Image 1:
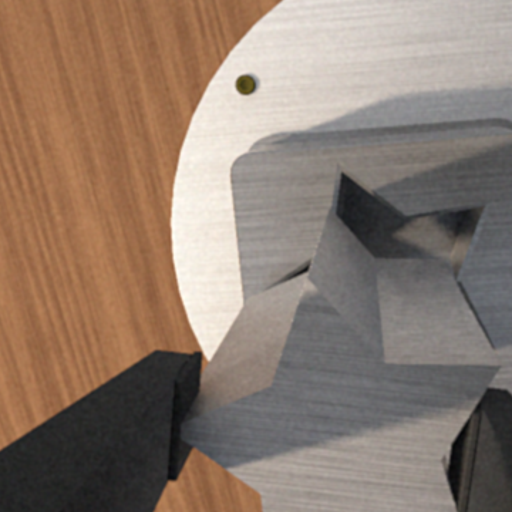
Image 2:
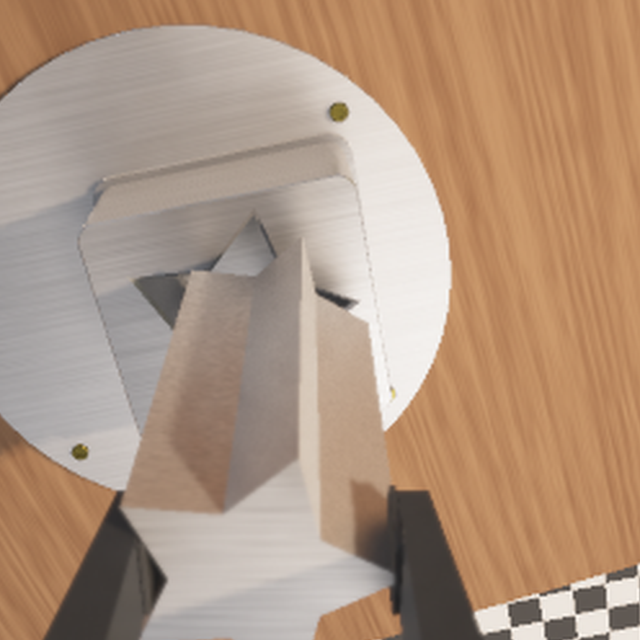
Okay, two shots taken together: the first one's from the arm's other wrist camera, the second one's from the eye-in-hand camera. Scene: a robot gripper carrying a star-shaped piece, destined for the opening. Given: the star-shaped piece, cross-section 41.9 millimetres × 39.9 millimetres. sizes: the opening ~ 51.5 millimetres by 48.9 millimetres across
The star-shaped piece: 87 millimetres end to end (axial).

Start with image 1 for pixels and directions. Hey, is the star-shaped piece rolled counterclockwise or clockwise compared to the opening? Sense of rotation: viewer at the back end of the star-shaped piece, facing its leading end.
clockwise
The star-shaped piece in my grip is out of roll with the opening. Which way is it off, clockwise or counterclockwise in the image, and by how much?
Clockwise, by 11°.
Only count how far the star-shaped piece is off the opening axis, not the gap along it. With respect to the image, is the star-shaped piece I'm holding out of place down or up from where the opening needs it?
down
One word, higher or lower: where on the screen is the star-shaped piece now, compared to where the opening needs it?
lower
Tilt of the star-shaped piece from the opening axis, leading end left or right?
left
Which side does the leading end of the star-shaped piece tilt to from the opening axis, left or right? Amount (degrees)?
3 deg left
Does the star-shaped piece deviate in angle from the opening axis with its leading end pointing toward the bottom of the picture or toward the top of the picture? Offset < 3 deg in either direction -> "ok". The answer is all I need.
ok
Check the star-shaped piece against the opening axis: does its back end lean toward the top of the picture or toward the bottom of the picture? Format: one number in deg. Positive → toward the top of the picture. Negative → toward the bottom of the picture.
1
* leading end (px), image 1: (350, 309)
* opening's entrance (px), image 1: (387, 286)
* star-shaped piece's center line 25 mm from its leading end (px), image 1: (349, 336)
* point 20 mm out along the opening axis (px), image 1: (385, 305)
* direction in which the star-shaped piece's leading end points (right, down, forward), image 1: [0.03, -0.22, 0.97]
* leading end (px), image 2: (272, 322)
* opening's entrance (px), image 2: (242, 324)
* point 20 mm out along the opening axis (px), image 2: (241, 360)
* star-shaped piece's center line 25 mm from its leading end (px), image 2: (268, 374)
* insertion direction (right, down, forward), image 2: [-0.05, -0.46, 0.89]
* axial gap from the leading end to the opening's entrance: 9.1 mm
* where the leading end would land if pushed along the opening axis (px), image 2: (272, 307)
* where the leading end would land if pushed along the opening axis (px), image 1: (353, 300)
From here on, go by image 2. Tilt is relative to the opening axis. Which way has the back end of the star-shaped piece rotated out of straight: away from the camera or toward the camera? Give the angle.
Away from the camera, 2°
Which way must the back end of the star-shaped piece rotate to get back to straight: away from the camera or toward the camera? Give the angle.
Toward the camera, 2°
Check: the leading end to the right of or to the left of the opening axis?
right
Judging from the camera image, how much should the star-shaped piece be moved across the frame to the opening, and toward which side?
7.1 mm toward the left
